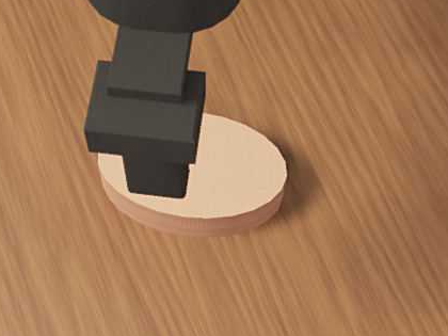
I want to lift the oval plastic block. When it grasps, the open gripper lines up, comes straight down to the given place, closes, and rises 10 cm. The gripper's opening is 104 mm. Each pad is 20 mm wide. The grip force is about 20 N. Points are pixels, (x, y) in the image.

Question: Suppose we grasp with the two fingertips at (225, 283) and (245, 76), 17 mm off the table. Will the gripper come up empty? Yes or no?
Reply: No
